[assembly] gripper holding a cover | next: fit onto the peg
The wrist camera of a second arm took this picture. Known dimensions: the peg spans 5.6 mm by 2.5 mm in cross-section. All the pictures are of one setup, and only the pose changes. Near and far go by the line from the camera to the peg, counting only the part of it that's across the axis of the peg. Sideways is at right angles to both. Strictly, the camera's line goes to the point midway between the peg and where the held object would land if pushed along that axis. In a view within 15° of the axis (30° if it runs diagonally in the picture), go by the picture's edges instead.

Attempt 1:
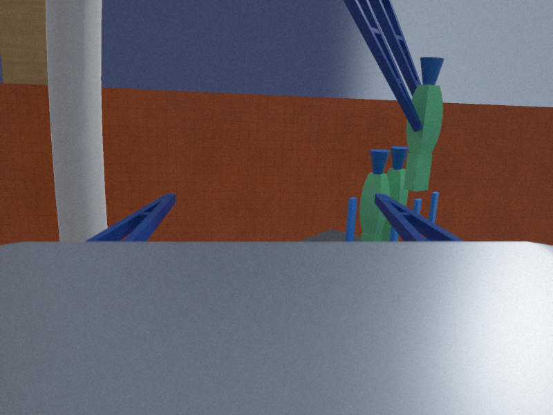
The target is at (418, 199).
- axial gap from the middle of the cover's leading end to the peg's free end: 5.3 mm

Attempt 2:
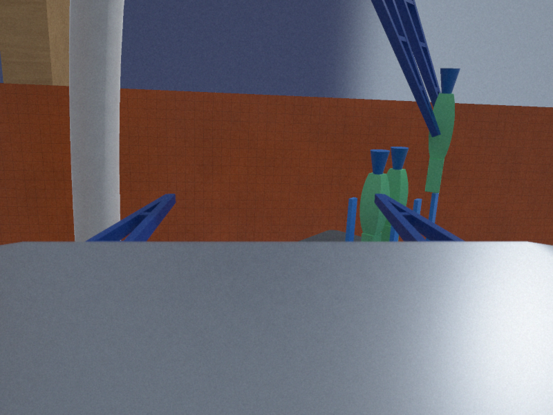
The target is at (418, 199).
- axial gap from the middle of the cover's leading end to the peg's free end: 1.5 mm

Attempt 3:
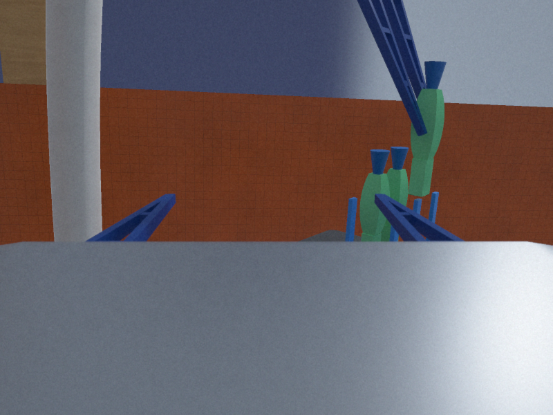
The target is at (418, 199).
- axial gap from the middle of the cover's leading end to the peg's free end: 3.1 mm

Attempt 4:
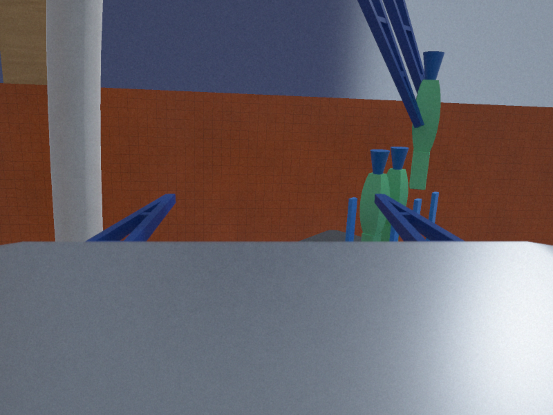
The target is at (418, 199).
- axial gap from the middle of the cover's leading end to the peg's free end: 7.7 mm

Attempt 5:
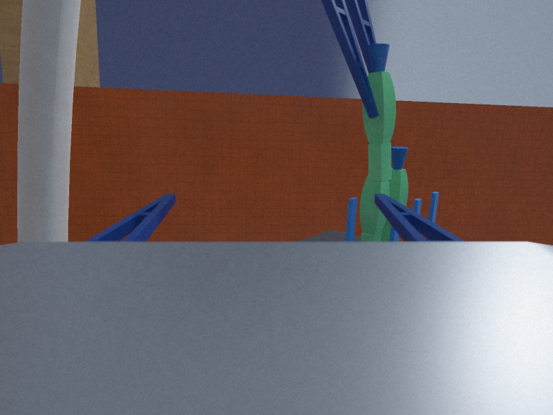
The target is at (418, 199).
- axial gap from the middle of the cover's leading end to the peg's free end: 11.1 mm

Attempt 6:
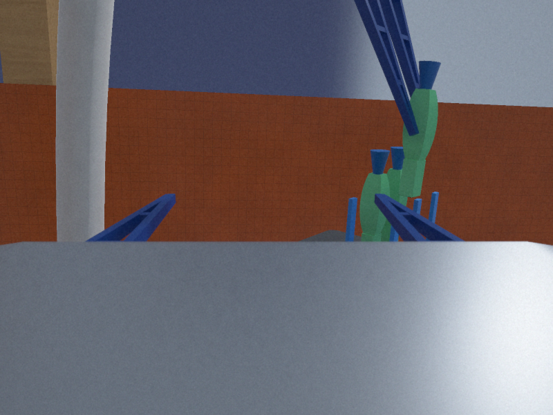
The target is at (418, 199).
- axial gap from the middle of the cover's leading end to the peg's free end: 2.8 mm

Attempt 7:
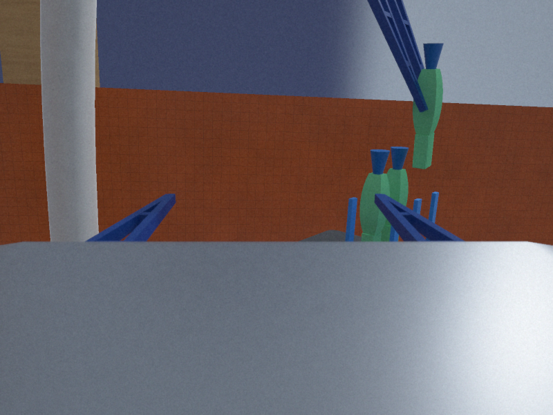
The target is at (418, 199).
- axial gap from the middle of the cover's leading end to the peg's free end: 15.7 mm

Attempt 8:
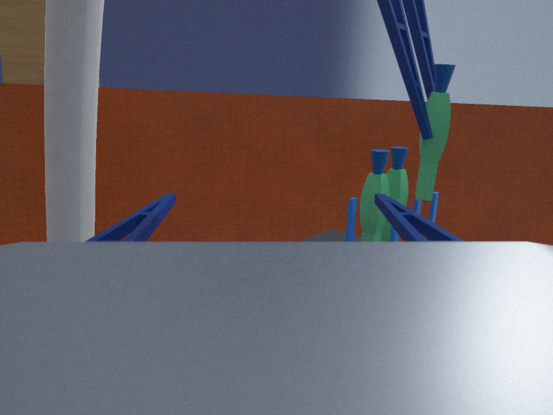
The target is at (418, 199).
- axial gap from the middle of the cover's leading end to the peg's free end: 1.6 mm
